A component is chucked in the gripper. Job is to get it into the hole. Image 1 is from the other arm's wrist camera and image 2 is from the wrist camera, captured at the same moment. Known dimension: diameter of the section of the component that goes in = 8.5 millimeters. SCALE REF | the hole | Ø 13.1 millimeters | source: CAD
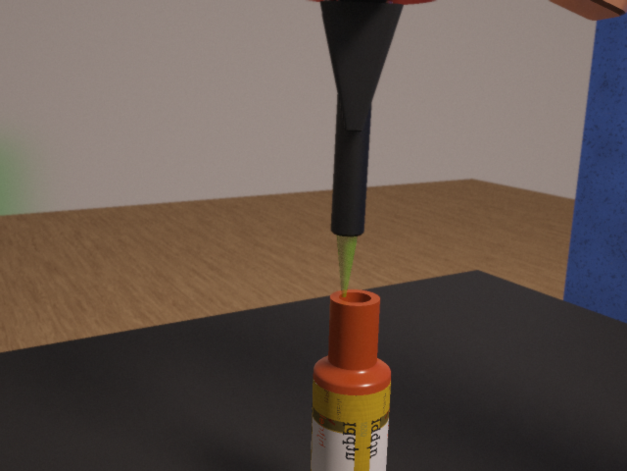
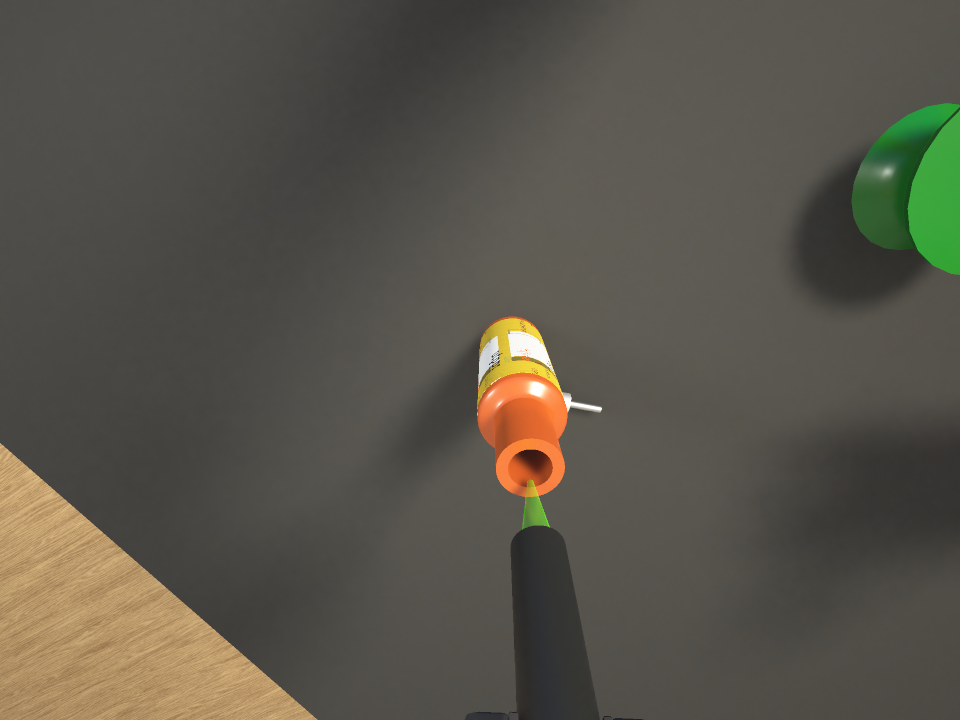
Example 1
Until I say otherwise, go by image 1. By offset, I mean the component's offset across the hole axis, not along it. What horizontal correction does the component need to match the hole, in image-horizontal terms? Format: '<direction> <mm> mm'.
right 5 mm
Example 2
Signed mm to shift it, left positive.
-5 mm
